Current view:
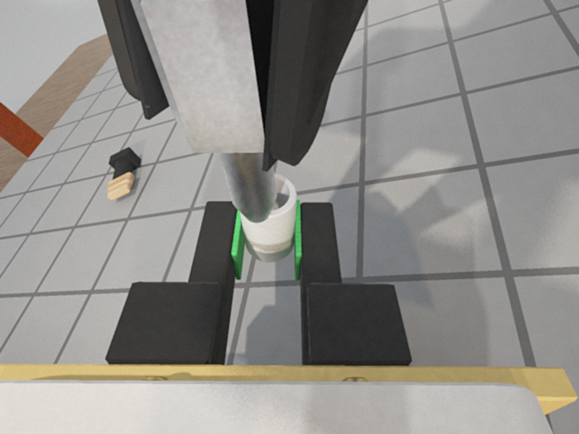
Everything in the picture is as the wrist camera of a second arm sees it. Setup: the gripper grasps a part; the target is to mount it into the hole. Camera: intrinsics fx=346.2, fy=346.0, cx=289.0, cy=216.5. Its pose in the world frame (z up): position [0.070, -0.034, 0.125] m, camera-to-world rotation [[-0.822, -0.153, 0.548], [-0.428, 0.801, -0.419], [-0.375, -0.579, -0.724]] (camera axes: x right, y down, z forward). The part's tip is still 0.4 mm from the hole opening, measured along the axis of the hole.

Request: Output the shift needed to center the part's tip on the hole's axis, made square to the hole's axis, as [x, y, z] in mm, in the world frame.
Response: [1.3, -6.8, -0.6]
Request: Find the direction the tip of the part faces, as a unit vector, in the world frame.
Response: [0.29, 0.15, -0.95]
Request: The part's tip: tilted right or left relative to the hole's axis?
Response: Right
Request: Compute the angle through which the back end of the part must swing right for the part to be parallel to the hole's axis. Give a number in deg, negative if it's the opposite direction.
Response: 4
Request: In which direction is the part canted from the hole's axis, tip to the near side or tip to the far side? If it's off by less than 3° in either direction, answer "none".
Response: none
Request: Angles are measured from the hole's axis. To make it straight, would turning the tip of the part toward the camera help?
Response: No
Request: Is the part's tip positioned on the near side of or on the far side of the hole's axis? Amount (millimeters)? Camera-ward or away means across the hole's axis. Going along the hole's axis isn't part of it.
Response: Near side, 6.4 mm
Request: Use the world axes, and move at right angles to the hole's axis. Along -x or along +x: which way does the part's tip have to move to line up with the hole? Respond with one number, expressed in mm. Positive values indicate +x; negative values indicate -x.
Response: 1.3
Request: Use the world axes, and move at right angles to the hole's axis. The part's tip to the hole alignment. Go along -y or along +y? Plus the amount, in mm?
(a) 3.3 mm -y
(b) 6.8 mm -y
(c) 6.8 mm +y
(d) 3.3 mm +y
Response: b
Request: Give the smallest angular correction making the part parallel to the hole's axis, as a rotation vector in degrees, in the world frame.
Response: [0, -4, -1]
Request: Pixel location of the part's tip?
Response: (257, 212)
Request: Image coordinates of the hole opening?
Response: (267, 193)
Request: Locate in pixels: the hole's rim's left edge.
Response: (244, 195)
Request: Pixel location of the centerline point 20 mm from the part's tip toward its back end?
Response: (245, 150)
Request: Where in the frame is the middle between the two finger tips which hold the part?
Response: (225, 125)
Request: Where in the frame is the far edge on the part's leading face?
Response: (257, 202)
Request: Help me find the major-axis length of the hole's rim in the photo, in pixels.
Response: 46 px
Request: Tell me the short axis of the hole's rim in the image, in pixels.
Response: 35 px
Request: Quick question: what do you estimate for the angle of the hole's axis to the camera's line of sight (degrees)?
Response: 40°
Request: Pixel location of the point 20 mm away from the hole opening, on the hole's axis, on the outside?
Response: (263, 132)
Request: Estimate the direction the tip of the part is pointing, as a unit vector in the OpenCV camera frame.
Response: [0.05, 0.62, 0.78]
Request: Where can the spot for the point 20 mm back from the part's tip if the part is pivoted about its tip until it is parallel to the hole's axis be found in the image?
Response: (251, 152)
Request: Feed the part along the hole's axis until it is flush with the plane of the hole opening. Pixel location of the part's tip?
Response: (257, 213)
